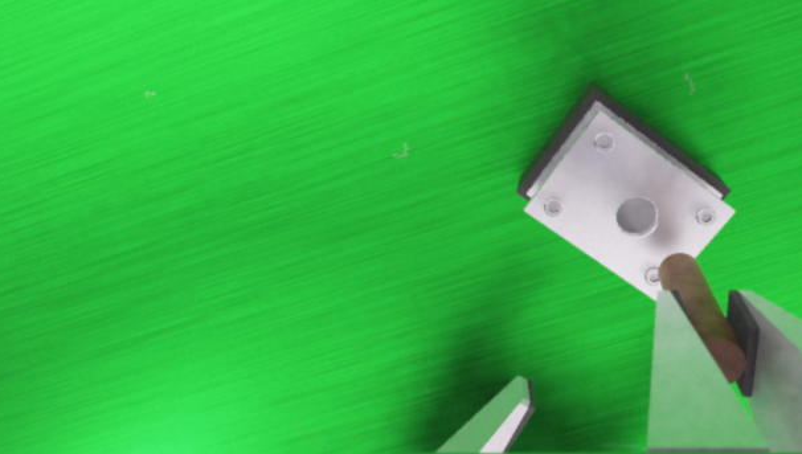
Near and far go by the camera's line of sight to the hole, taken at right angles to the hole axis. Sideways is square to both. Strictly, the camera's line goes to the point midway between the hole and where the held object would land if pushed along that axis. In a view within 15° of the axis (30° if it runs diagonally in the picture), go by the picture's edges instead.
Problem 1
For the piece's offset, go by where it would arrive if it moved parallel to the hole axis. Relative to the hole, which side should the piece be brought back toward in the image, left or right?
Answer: Left

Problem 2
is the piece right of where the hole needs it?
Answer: yes

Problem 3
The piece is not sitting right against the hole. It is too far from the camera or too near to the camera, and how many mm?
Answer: Too far from the camera, by 12.7 mm.

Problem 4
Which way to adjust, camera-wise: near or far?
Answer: Near.

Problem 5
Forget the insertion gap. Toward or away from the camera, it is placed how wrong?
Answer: Too far away from the camera
